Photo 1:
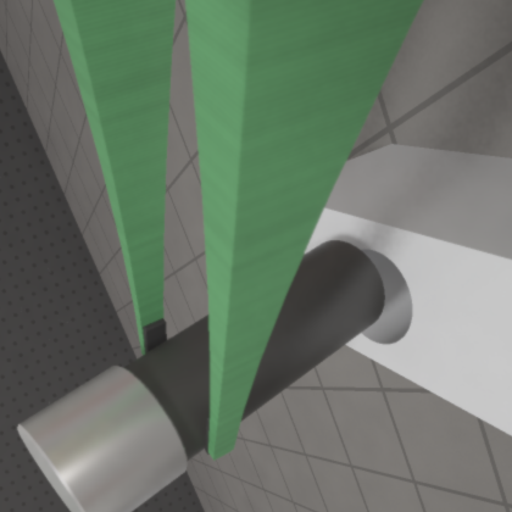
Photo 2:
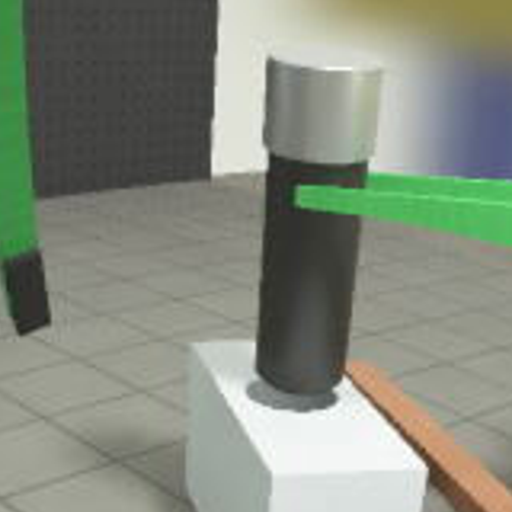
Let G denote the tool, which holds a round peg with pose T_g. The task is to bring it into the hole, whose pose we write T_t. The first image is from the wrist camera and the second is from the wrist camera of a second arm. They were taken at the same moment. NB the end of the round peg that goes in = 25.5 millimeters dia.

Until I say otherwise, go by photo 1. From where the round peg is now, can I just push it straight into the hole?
No. Swing the round peg's back end 8° up in the image and 6° away from the camera, pivoting on its leading end. Move the round peg 6.5 mm down in the image and 2.7 mm towards the camera. Then slide it straight in.
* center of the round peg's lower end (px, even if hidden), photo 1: (349, 282)
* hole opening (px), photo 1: (373, 298)
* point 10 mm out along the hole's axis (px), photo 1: (343, 312)
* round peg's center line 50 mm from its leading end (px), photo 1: (208, 378)
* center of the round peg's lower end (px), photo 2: (299, 376)
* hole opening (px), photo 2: (291, 393)
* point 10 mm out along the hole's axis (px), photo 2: (294, 360)
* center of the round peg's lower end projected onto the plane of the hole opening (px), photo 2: (298, 385)
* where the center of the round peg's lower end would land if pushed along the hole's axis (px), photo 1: (357, 278)

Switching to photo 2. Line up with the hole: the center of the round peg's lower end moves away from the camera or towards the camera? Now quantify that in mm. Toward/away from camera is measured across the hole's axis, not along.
towards, 6.9 mm

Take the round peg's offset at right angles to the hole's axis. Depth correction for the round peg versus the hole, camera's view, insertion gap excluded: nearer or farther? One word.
nearer
